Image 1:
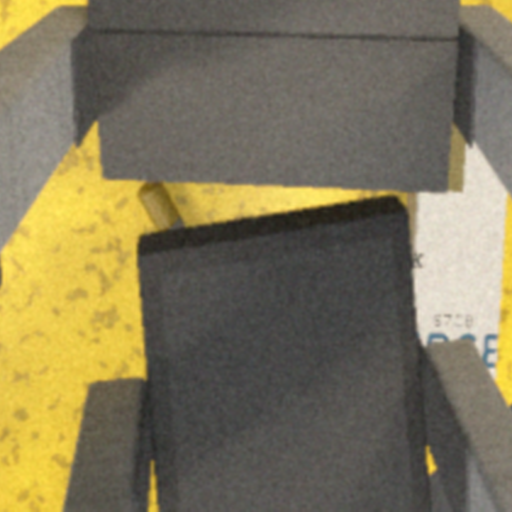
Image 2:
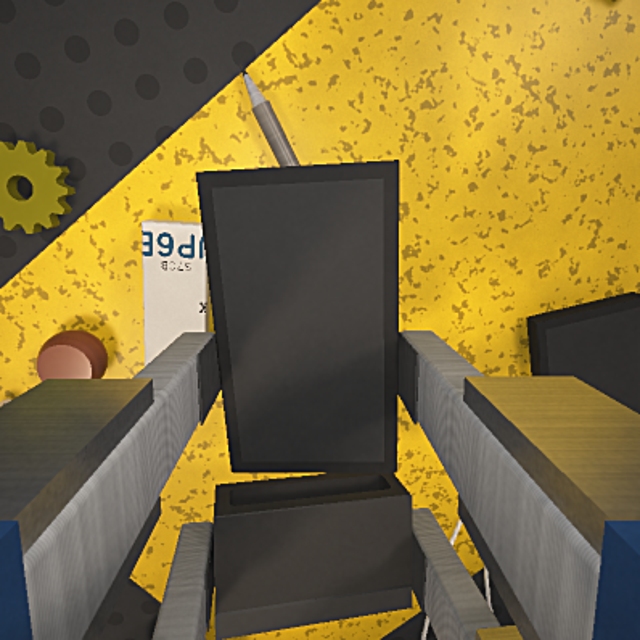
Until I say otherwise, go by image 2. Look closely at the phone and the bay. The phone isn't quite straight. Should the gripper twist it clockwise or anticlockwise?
anticlockwise
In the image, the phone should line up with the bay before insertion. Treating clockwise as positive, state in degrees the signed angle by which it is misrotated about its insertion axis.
+14°
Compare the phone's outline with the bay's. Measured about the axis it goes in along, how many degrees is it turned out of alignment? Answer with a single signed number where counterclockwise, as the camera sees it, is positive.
-14 degrees
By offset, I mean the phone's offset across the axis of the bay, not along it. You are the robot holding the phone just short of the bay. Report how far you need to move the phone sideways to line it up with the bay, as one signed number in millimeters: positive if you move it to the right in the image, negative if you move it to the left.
-1 mm
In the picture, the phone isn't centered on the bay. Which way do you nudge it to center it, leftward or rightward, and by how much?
Leftward, 1 mm
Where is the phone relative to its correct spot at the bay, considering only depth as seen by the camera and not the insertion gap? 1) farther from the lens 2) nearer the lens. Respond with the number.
2
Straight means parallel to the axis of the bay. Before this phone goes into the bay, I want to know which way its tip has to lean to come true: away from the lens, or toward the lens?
Toward the lens
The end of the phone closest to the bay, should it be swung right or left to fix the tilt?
It should be swung left.
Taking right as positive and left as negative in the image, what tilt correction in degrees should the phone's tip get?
-2°
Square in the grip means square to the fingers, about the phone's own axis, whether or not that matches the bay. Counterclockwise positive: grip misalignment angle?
-3°
